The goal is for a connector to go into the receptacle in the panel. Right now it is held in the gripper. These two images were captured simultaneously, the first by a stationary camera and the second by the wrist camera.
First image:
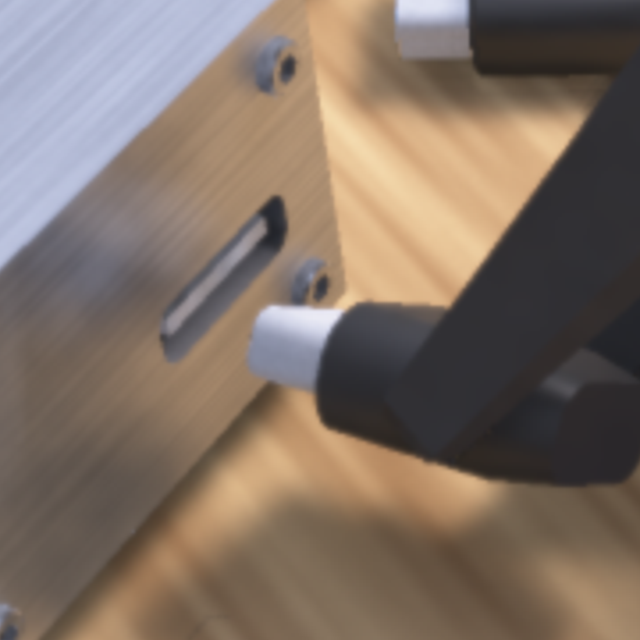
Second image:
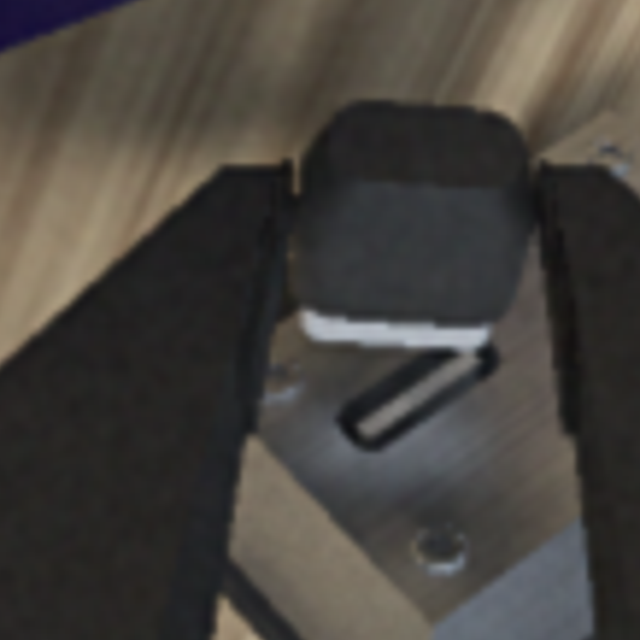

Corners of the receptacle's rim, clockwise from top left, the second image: [326, 416], [468, 320], [510, 360], [368, 460]
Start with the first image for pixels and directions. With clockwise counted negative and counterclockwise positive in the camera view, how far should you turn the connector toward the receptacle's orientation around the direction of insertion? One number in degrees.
+41°
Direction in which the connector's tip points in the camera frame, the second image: [-0.11, 0.71, 0.69]
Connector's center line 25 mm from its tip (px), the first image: [566, 422]
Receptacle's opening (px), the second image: [419, 389]
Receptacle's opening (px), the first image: [225, 278]
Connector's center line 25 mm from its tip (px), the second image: [422, 168]
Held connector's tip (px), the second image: [394, 319]
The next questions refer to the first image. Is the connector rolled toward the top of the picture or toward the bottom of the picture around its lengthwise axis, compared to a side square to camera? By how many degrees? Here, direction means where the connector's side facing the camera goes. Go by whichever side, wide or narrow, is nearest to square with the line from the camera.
Down, 8°
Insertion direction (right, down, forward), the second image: [-0.04, 0.75, 0.65]
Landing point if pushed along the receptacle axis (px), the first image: [232, 313]
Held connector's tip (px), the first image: [309, 342]
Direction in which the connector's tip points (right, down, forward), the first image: [-0.90, -0.28, 0.32]
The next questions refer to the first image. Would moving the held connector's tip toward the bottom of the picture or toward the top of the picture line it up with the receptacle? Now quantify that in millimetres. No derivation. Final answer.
Up, 2.6 mm
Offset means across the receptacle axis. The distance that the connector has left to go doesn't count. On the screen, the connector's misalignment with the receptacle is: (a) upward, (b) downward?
(b) downward
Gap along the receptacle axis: 7.6 mm
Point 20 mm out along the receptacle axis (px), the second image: [427, 270]
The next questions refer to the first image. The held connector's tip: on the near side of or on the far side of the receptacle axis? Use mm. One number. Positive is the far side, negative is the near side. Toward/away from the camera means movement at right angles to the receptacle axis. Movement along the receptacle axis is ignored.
3.1
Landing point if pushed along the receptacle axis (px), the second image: [393, 362]
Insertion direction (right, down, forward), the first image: [-0.91, -0.33, 0.25]
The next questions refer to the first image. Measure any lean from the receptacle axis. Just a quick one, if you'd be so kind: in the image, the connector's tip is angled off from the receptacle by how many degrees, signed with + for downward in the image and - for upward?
+3°
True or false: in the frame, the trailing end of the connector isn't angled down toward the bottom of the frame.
True
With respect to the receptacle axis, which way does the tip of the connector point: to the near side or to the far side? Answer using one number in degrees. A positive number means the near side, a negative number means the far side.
-5
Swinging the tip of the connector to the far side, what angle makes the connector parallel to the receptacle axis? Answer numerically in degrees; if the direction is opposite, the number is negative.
-5
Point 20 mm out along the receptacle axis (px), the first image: [433, 354]
